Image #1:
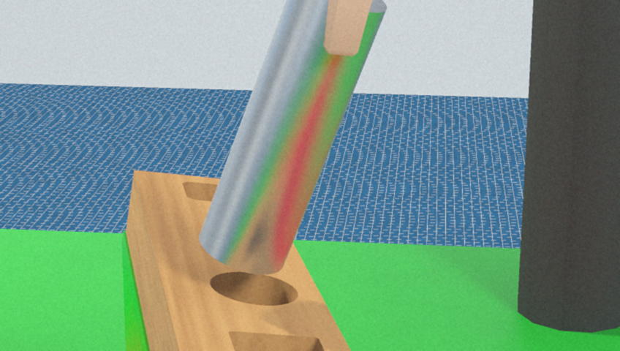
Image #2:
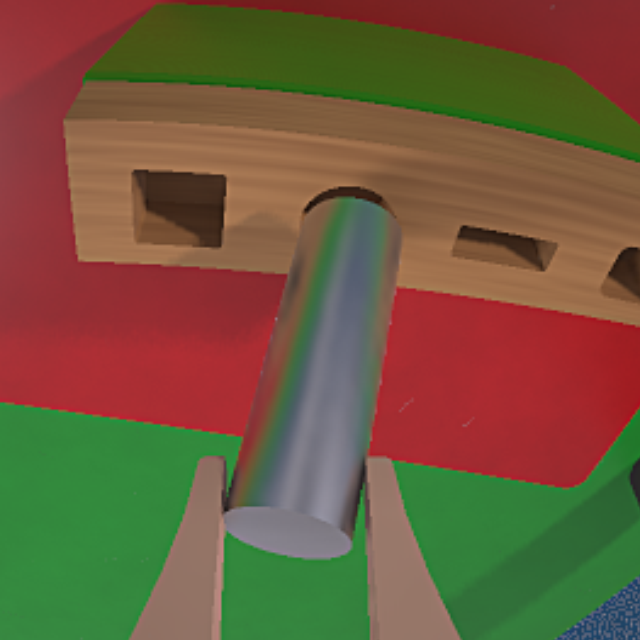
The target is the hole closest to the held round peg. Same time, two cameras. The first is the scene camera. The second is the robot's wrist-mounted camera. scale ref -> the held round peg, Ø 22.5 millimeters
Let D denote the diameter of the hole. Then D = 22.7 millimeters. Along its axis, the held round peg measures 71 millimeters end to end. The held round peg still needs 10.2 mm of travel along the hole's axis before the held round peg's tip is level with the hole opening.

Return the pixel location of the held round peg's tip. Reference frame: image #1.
(241, 249)
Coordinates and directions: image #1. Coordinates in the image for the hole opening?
(254, 288)
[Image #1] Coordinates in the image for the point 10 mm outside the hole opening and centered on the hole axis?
(260, 251)
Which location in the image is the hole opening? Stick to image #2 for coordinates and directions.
(347, 225)
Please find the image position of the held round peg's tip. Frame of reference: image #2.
(352, 235)
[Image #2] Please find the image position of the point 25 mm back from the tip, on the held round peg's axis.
(333, 320)
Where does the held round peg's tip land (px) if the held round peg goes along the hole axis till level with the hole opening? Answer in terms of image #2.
(350, 209)
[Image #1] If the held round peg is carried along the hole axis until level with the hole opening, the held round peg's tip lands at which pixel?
(235, 287)
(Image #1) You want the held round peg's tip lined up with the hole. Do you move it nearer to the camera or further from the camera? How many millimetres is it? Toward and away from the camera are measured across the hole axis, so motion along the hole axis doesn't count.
1.3 mm further
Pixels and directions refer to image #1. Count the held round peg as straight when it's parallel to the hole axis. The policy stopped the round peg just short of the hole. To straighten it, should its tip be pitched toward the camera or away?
Its tip should be pitched toward the camera.
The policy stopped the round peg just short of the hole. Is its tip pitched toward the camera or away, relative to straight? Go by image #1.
Its tip is pitched away from the camera.
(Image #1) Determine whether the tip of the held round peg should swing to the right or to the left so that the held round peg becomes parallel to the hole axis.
right
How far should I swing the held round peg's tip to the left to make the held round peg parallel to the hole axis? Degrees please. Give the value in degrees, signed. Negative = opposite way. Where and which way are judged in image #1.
-11
